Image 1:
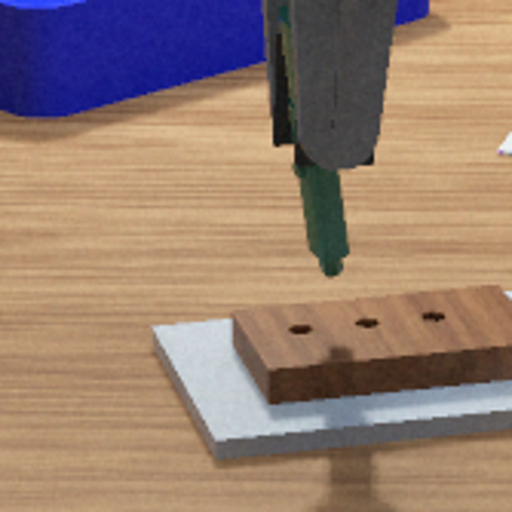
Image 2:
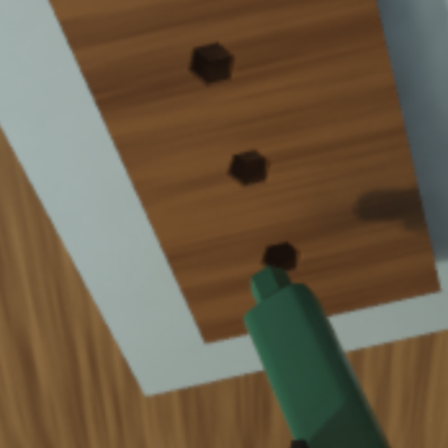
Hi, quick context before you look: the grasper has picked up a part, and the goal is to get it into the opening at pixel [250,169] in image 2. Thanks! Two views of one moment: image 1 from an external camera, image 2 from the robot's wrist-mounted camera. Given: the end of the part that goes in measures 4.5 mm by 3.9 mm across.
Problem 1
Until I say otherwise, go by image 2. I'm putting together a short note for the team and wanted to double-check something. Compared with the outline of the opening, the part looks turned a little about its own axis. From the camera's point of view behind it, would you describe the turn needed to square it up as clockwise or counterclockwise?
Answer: Clockwise

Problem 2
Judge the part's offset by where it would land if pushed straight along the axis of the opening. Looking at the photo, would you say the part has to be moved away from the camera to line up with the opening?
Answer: No

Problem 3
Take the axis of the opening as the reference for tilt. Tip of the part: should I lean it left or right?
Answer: Right.

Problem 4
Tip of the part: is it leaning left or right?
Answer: Left.

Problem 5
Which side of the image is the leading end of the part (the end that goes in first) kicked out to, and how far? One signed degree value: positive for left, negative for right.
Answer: 16°

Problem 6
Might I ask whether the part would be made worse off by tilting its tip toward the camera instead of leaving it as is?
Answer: Yes

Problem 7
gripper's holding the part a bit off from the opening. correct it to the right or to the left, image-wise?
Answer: to the left

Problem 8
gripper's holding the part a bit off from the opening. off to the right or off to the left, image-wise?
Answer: to the right
